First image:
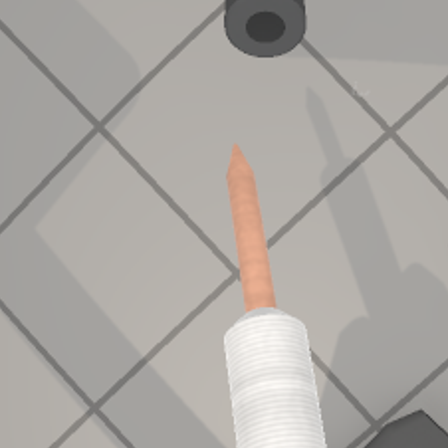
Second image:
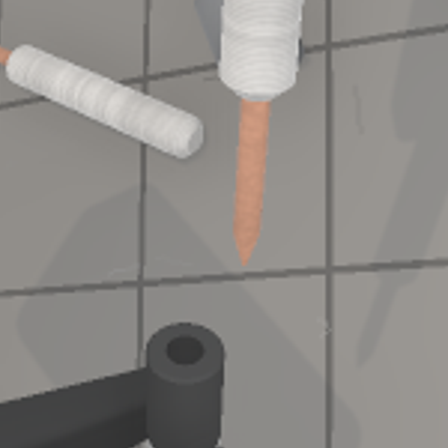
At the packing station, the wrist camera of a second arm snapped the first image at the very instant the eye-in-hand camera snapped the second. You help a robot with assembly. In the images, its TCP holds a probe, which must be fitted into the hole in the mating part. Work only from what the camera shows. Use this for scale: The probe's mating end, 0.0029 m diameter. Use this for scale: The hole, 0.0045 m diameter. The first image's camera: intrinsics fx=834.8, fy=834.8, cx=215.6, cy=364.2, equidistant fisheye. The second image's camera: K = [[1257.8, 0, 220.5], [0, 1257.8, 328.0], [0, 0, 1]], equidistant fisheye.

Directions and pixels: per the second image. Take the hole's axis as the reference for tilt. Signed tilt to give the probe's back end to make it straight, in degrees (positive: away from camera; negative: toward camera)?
-9°
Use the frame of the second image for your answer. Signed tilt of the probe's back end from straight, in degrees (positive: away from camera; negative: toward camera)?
+9°
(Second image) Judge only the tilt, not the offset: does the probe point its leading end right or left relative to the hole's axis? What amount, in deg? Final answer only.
1 deg left
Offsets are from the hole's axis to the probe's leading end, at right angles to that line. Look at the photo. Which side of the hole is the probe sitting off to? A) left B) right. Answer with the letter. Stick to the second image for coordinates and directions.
B
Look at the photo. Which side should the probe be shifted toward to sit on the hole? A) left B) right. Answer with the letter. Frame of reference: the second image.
A
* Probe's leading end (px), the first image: (235, 145)
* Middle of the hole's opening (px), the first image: (265, 27)
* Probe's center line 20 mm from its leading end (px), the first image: (260, 306)
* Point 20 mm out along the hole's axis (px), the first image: (268, 143)
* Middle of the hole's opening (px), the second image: (185, 350)
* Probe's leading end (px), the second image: (244, 265)
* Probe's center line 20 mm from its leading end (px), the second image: (255, 103)
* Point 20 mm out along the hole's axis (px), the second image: (187, 227)
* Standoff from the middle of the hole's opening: 14.4 mm
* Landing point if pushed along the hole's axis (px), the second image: (238, 351)
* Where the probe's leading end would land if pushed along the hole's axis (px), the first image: (236, 63)
